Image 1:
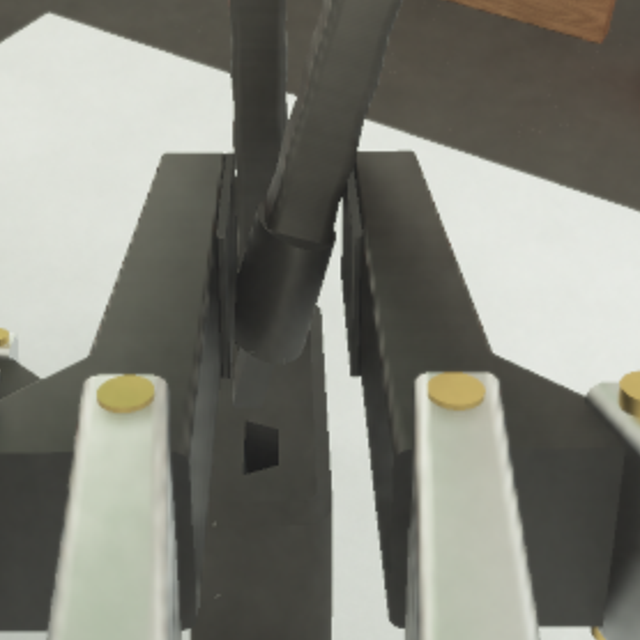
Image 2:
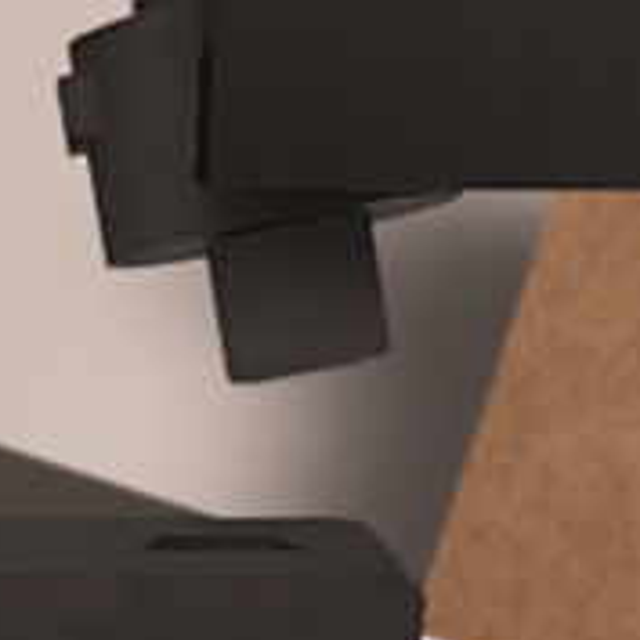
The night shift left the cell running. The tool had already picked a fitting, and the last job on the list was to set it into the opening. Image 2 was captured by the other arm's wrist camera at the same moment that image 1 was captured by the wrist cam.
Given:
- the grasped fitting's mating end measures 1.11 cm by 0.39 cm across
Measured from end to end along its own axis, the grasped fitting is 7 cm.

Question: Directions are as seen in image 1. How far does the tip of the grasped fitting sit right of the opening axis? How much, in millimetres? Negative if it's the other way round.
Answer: -1.8
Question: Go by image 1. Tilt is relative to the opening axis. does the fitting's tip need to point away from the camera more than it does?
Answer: yes
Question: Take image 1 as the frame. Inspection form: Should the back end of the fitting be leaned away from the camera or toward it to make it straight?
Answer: The back end should be leaned 10.6° toward the camera.
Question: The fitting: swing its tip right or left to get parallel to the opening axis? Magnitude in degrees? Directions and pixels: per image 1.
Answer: right, 16.5°
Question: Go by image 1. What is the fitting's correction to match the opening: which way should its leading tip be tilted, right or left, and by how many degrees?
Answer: Right, 16.5 degrees
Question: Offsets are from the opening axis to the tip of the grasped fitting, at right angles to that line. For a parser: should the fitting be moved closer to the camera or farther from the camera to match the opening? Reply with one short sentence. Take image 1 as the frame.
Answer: It should be moved farther from the camera.
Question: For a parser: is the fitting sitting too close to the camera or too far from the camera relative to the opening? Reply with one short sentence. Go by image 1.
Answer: It is too close to the camera.
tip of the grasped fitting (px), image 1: (246, 393)
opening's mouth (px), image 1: (261, 446)
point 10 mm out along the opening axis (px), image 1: (259, 384)
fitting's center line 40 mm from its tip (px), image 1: (332, 96)
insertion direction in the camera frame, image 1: [0.01, 0.92, 0.39]
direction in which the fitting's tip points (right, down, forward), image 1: [-0.27, 0.94, 0.20]
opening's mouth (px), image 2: (219, 542)
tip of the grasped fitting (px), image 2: (305, 372)
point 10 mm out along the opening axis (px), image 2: (226, 399)
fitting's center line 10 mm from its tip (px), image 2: (280, 220)
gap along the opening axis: 12.1 mm
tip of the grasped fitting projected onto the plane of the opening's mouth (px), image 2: (293, 548)
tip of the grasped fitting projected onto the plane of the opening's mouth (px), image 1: (248, 470)
